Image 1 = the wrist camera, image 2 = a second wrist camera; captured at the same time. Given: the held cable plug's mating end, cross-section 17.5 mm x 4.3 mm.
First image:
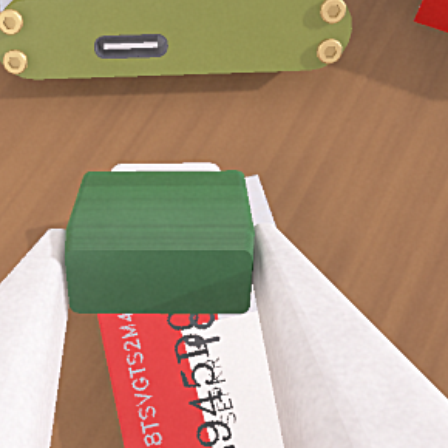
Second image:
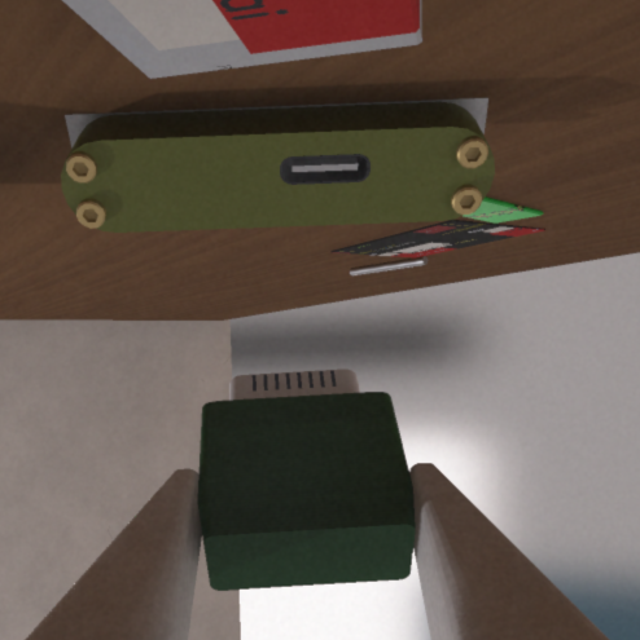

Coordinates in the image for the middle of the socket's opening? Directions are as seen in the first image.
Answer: [131, 46]

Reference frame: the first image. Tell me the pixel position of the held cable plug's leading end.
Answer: [165, 175]

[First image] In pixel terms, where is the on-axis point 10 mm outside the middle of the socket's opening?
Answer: [130, 56]

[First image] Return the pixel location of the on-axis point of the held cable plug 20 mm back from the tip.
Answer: [161, 237]

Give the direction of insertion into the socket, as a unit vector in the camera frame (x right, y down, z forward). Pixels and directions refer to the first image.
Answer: [0.01, -0.45, 0.89]

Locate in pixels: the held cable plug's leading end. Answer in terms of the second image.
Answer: [293, 383]

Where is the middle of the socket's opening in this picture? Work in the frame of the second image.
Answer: [325, 169]

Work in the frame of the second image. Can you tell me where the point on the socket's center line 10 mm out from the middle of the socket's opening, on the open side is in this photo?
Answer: [327, 189]

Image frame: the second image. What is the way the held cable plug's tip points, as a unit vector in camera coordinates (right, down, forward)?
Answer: [-0.04, -0.65, 0.75]

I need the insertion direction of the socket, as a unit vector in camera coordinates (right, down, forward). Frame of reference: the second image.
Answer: [0.00, -0.66, 0.75]

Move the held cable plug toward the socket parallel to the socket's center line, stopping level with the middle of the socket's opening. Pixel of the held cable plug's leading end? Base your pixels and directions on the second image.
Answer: [290, 161]

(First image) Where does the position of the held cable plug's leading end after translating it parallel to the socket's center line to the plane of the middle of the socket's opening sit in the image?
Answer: [159, 53]

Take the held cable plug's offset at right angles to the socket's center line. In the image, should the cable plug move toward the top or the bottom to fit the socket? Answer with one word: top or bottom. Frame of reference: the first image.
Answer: top

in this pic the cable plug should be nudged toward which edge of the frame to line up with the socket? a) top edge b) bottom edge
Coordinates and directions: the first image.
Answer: a
